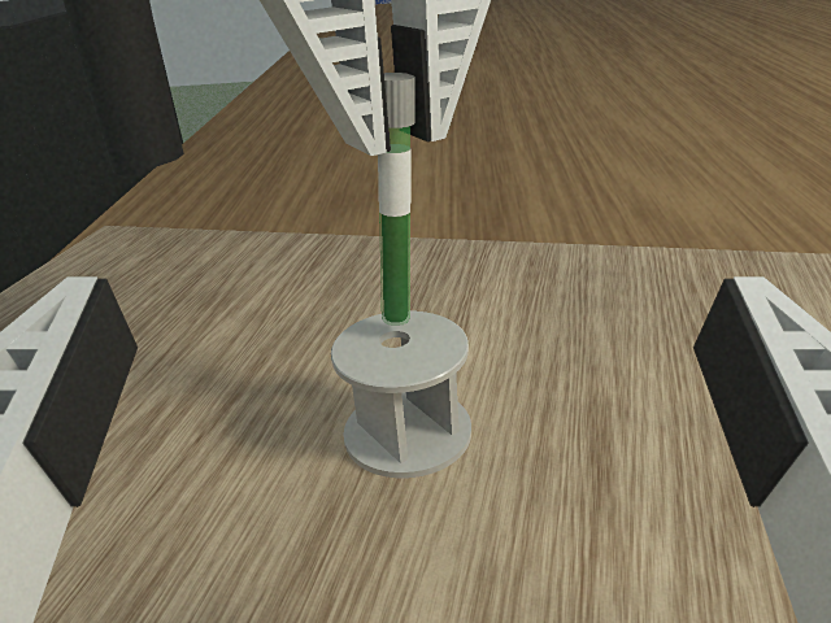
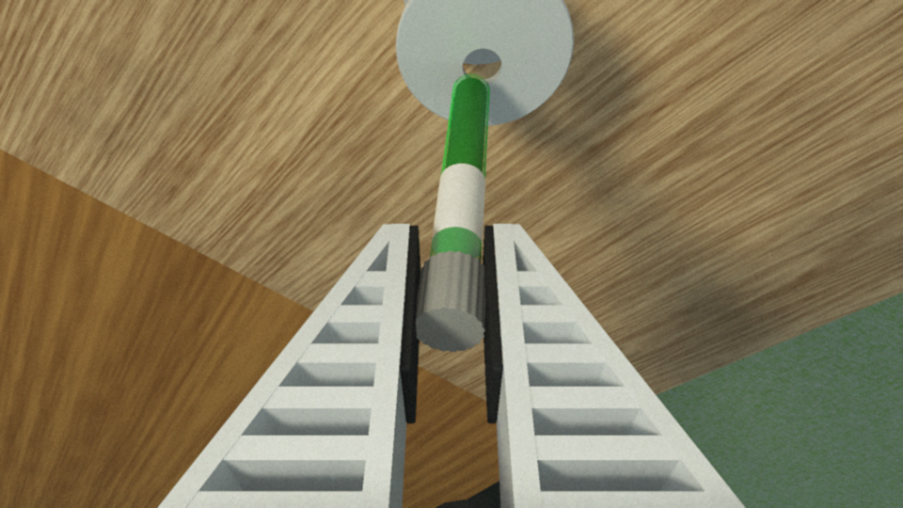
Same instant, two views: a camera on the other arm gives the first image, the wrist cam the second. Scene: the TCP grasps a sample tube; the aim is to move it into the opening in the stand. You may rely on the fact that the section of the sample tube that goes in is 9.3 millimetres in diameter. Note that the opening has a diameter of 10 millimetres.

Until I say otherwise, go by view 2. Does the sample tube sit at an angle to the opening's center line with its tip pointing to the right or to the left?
Right

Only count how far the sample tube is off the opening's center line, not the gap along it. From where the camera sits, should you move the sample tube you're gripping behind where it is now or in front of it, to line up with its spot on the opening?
In front

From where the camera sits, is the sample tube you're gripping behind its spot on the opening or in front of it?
Behind

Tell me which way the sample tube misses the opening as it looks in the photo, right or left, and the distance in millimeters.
Left, 3.0 millimeters

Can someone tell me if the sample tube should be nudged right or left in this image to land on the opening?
It should be nudged right.

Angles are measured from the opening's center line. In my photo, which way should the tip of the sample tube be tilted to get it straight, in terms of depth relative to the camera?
Toward the camera
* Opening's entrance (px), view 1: x=394, y=339
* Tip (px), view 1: x=395, y=319
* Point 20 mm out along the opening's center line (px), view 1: x=389, y=284
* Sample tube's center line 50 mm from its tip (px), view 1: x=394, y=169
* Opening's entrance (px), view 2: x=482, y=67
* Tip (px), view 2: x=471, y=88
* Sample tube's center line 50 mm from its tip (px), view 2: x=458, y=223
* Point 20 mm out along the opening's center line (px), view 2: x=485, y=111
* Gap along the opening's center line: 4.9 mm
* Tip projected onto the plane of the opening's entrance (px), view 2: x=471, y=78
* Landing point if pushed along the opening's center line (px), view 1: x=397, y=332

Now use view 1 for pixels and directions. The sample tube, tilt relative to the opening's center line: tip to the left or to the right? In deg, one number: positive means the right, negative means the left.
-4
